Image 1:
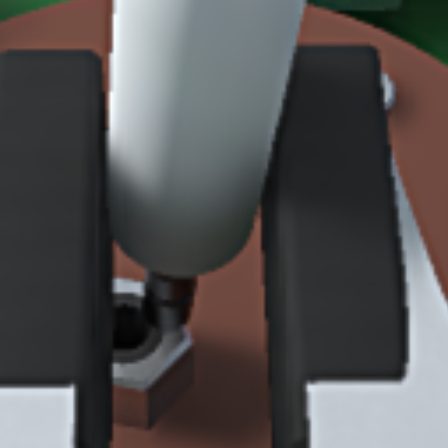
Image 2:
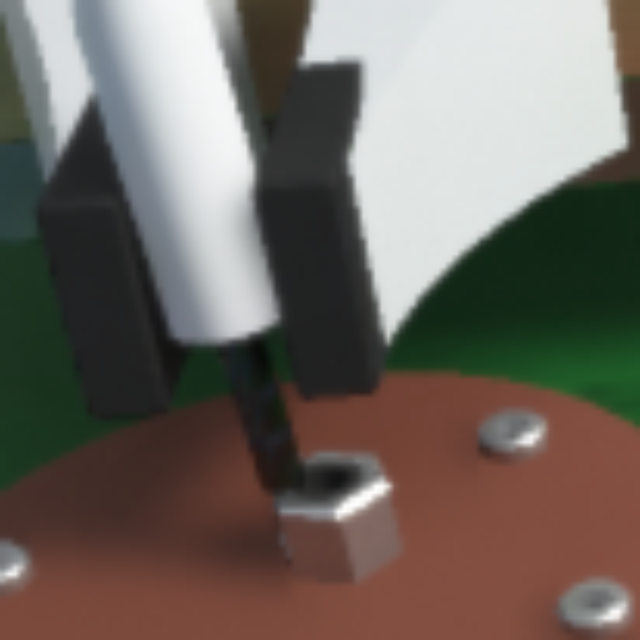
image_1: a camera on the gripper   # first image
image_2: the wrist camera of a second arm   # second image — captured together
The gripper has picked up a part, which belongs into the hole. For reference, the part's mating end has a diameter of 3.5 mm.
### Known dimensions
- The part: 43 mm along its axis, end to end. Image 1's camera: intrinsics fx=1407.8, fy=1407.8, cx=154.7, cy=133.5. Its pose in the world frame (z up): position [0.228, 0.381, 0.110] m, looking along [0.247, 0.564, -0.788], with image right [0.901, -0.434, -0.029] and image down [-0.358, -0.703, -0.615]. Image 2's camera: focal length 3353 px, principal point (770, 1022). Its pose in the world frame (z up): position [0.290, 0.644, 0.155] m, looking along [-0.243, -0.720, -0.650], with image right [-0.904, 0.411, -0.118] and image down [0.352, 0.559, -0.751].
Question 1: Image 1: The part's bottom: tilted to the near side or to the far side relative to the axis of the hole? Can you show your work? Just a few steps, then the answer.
Bottom at (166, 311)
30 mm back along its center line: (201, 52)
If it were straight, that would be at (153, 12)
The difference has a component of 40.3 px to the near side
At about 14.56 px/mm, that's 40.3 / 14.56 = 2.8 mm
Its top leans asin(2.8 / 30) = 5° that way, so its bottom points to the far side
Answer: Far side

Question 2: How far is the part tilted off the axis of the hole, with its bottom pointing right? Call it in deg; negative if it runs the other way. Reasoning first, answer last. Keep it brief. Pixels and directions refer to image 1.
Bottom at (166, 311)
30 mm back along its center line: (201, 52)
If it were straight, that would be at (153, 12)
The difference has a component of 44.3 px right
At about 19.53 px/mm, that's 44.3 / 19.53 = 2.3 mm
Its top leans asin(2.3 / 30) = 4° that way, so its bottom points left
Answer: -4
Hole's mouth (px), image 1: (123, 327)
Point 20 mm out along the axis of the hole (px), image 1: (107, 150)
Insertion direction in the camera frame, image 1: [0.03, 0.61, 0.79]
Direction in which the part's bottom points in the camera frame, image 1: [-0.05, 0.54, 0.84]
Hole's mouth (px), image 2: (327, 480)
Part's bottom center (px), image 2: (286, 488)
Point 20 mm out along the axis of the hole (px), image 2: (269, 236)
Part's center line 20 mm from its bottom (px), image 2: (207, 236)
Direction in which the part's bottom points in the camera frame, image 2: [0.20, 0.80, 0.57]
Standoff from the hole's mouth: 0.3 mm
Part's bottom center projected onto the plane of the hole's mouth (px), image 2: (287, 492)
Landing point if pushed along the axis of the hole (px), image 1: (166, 313)

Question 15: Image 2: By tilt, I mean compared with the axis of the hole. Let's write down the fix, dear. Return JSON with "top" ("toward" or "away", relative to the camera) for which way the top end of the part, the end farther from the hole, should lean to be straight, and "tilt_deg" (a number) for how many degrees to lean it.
{"top": "toward", "tilt_deg": 6}

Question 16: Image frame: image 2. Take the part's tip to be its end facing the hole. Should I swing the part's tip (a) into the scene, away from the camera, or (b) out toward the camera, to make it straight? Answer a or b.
a
